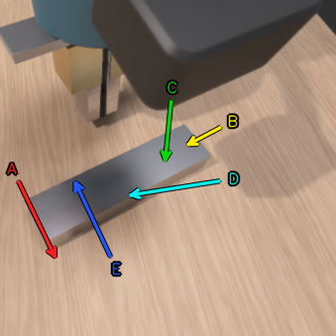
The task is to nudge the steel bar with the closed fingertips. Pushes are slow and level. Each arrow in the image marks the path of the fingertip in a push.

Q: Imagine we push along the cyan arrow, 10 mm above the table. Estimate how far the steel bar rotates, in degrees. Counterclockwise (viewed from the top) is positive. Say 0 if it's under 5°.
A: 0
